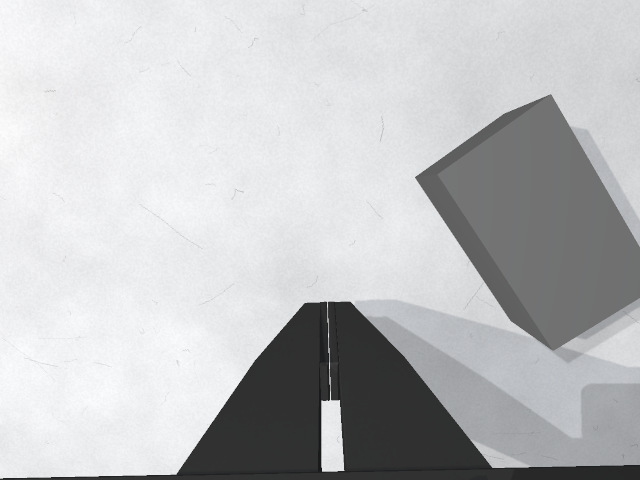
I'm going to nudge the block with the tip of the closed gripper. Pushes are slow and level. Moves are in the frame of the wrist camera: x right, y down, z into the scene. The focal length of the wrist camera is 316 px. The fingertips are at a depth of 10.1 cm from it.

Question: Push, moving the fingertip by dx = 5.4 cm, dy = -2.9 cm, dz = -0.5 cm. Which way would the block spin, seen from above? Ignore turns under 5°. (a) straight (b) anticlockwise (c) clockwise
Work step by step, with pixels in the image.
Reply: The push goes from (327, 316) to (505, 226).
In the image, it goes mostly right.
The center of mass is at (527, 226). Projected to the push's height, it's at (531, 227).
The push's line passes above the center of mass.
Pushing right, above the center of mass, turns it clockwise.
Answer: c
